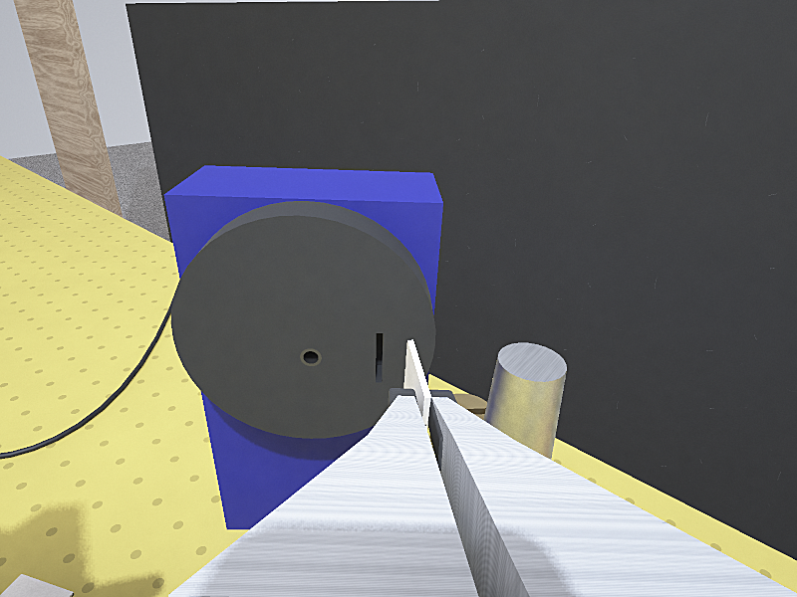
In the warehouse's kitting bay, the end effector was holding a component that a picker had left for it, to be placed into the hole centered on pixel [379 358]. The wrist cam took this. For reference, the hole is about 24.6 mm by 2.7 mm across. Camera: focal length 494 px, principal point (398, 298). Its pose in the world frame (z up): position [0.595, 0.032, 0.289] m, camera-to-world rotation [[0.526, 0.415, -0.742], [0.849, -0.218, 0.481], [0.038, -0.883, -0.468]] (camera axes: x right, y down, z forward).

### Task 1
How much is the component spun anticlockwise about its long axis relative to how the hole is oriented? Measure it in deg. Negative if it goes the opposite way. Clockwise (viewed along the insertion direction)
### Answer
-1

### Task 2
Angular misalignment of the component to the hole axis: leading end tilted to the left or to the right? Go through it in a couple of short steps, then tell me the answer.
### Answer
Leading end at (408, 365)
20 mm back along its center line: (417, 401)
If it were straight, that would be at (410, 400)
The difference has a component of 7.5 px to the right
At about 2.94 px/mm, that's 7.5 / 2.94 = 2.6 mm
Its tail end leans asin(2.6 / 20) = 7° that way, so its leading end points to the left
Answer: left

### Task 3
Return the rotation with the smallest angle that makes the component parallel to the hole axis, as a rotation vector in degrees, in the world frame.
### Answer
[-1, -1, -7]

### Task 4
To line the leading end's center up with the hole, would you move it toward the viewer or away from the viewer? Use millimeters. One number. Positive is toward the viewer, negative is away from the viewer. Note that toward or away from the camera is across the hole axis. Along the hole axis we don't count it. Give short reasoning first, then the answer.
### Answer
Leading end at (408, 365), hole at (379, 358)
Gap along the axis ≈ 15.7 mm
Pushed straight in, it lands at (406, 342)
Its miss has a component of 15.0 px toward the viewer
Scale that way ≈ 2.05 px/mm
Offset = 15.0 / 2.05 = 7.3 mm
Answer: -7.3

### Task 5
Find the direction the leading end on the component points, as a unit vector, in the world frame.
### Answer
[-0.92, 0.39, 0.02]
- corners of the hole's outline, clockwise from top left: (376, 333), (383, 333), (381, 382), (375, 382)
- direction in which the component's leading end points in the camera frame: [-0.15, -0.49, 0.86]
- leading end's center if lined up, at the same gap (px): (378, 382)
